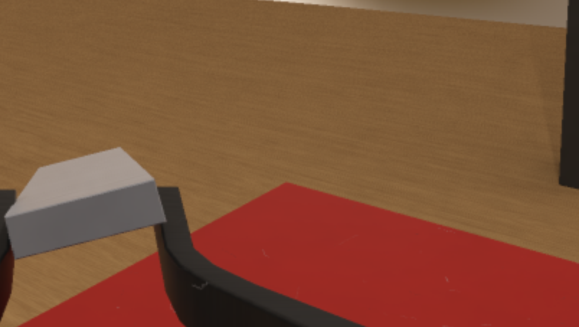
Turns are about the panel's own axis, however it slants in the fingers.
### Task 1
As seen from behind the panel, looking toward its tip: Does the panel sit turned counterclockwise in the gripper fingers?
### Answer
yes

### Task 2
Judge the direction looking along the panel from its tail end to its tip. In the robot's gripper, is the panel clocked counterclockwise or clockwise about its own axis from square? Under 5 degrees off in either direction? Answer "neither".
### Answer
counterclockwise

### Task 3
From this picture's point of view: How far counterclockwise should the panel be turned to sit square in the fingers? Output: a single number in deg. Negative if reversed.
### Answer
-13
